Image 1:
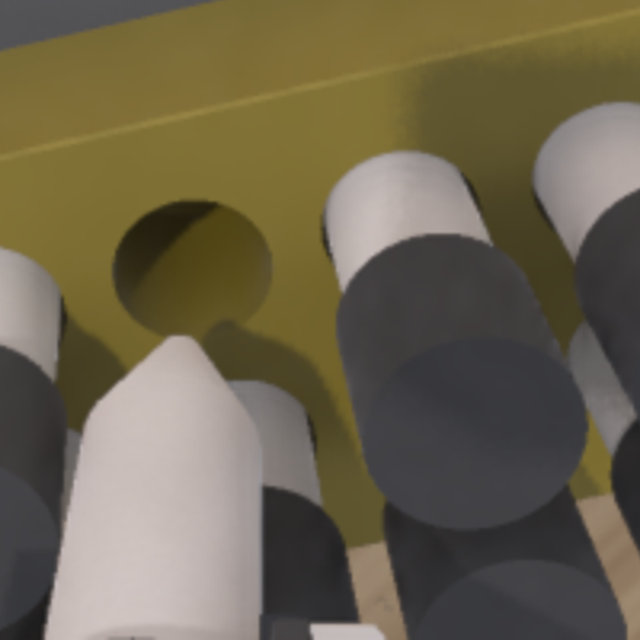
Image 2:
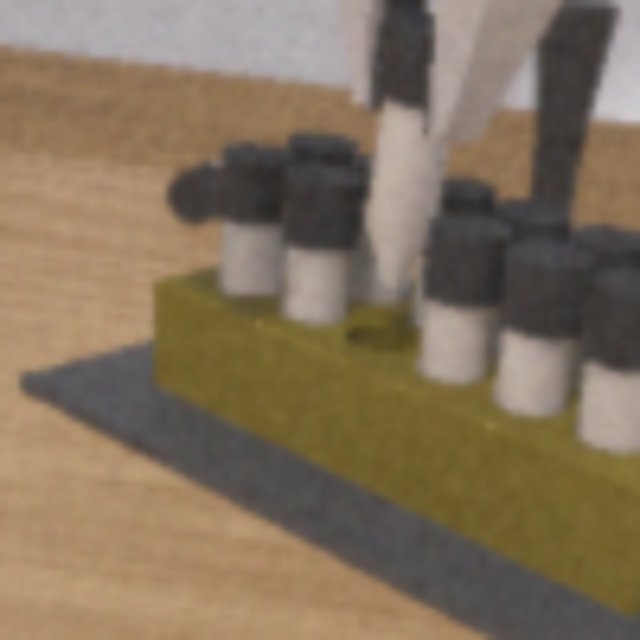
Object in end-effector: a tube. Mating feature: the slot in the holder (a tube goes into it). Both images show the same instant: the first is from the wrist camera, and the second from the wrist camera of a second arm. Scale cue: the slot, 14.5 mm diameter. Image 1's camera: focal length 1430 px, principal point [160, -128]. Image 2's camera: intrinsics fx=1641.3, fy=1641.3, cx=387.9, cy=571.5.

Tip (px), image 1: [180, 352]
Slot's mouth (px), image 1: [192, 271]
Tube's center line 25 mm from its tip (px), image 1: [158, 585]
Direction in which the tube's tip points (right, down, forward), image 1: [0.07, -0.29, 0.96]
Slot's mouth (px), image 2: [381, 338]
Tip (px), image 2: [391, 283]
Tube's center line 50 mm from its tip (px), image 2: [431, 28]
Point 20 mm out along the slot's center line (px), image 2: [391, 242]
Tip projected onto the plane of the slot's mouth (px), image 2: [385, 340]
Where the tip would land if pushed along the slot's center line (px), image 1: [176, 271]
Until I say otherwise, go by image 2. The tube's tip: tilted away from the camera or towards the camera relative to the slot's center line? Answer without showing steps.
Away
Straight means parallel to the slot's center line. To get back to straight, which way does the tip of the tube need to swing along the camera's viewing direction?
Toward the camera
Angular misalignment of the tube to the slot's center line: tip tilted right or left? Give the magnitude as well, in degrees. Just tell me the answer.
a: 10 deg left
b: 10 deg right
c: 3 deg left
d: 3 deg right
c
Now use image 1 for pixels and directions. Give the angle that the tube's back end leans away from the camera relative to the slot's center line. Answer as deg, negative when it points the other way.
0
